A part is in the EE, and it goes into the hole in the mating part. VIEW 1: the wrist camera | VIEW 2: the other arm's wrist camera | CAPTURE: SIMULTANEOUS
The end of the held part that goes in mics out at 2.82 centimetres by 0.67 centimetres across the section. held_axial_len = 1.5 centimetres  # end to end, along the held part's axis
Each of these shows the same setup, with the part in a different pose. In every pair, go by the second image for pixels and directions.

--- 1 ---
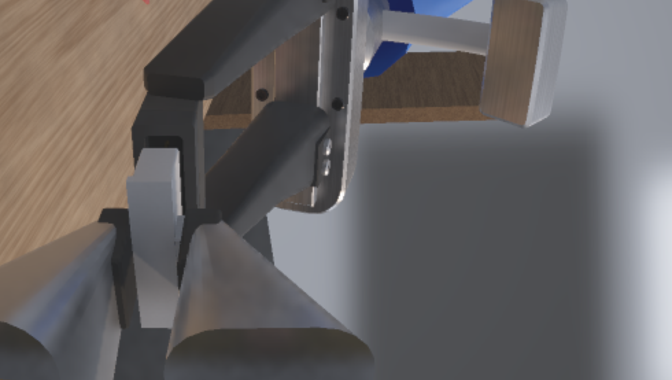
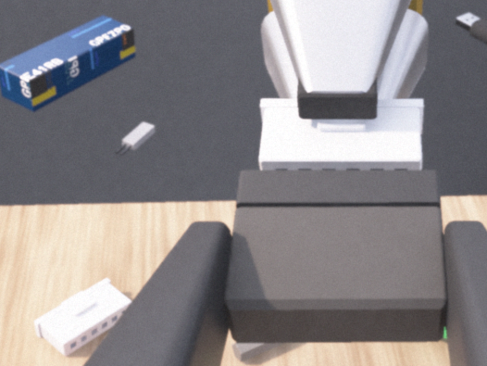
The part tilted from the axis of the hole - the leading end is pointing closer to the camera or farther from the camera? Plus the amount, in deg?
0°

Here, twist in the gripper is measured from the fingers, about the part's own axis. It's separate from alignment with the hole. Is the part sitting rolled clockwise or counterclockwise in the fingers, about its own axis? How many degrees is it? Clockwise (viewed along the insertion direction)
0°

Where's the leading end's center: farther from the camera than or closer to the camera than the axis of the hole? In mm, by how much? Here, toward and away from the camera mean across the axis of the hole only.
0.0 mm

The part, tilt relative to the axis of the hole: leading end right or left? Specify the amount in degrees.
0°
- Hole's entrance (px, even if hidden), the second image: (340, 192)
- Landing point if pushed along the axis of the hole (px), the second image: (340, 192)

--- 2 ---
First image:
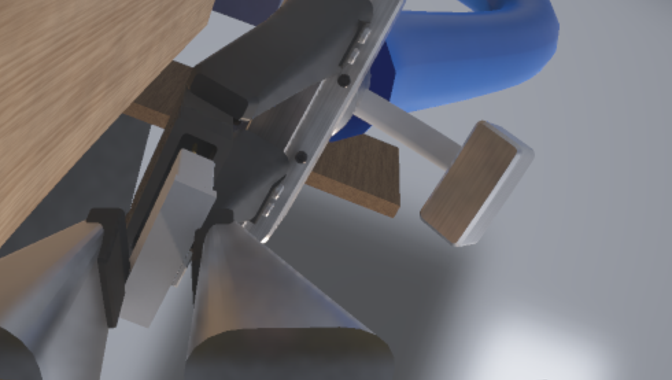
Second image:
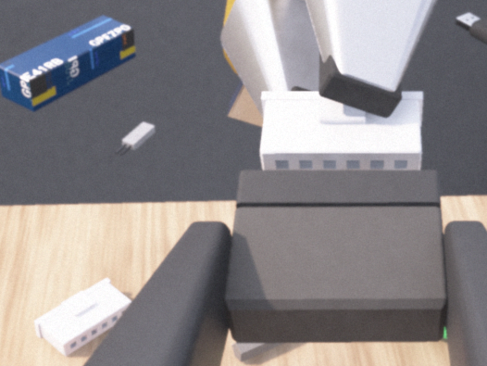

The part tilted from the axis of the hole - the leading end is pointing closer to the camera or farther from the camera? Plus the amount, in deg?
0°

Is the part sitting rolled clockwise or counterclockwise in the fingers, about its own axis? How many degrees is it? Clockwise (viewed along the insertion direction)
Clockwise, 26°

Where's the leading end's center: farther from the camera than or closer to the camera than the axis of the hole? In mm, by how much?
Farther, 0.1 mm

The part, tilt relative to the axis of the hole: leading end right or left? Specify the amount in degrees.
0°
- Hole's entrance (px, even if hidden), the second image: (340, 192)
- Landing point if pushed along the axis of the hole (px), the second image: (340, 193)

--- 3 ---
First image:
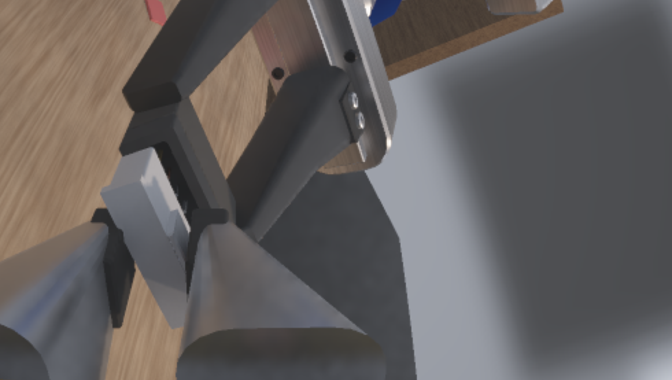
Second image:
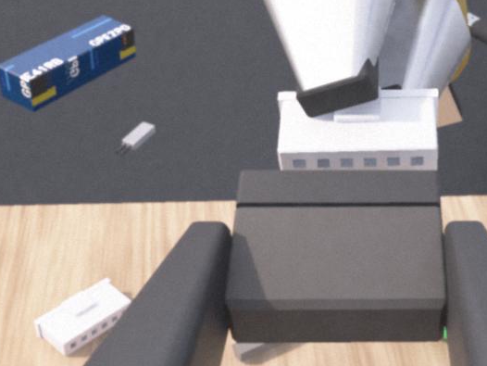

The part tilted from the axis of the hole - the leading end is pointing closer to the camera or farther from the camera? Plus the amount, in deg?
0°

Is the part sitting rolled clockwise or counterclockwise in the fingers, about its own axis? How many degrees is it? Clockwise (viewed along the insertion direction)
Counterclockwise, 19°

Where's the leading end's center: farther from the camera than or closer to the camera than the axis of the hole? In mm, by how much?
Farther, 0.6 mm

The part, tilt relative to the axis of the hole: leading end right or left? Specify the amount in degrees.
0°
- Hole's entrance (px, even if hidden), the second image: (340, 192)
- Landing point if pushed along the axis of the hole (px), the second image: (358, 195)

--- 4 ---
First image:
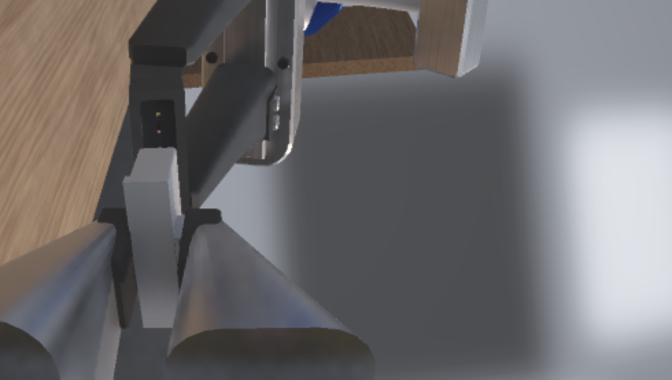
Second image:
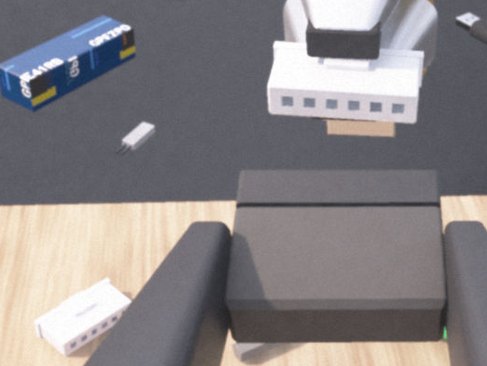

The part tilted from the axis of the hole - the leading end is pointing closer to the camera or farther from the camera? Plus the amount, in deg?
Closer, 8°

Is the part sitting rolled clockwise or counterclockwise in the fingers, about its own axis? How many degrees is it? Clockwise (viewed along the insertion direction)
Counterclockwise, 2°

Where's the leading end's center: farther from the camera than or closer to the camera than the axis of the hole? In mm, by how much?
0.0 mm

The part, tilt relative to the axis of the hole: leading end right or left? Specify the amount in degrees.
Left, 4°
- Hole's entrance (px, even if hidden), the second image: (340, 192)
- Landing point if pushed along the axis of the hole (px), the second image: (340, 193)

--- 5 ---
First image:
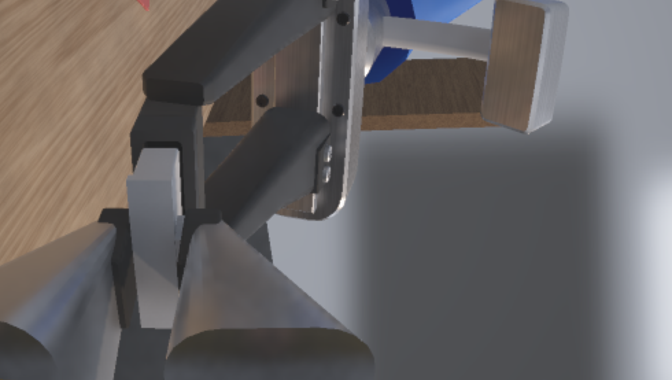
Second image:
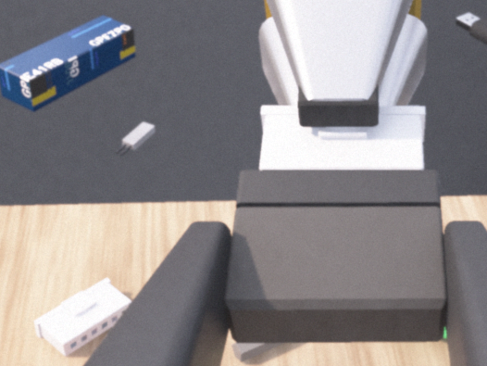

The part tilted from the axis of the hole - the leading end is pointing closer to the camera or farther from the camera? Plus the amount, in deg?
0°

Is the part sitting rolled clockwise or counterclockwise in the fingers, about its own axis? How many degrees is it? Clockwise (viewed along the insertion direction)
0°

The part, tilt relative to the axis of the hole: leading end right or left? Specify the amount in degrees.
0°
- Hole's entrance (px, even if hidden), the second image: (340, 192)
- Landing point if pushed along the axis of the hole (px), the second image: (341, 192)
